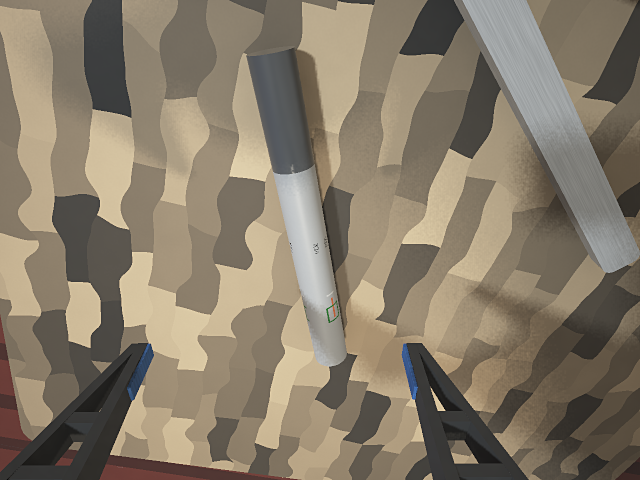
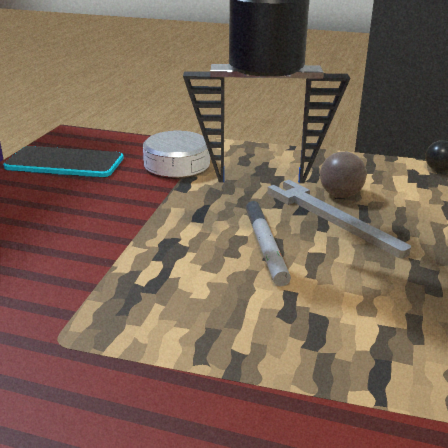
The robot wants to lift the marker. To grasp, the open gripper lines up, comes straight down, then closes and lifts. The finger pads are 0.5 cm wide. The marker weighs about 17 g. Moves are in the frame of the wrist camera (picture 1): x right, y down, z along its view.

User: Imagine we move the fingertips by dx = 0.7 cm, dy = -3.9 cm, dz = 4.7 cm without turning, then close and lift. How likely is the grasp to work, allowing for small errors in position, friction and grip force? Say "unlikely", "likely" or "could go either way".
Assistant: could go either way

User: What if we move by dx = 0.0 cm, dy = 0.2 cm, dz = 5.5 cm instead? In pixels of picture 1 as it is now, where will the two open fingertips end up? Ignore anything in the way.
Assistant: [207, 319] and [375, 319]

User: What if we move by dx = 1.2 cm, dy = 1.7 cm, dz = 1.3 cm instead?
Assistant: [206, 394] and [431, 394]
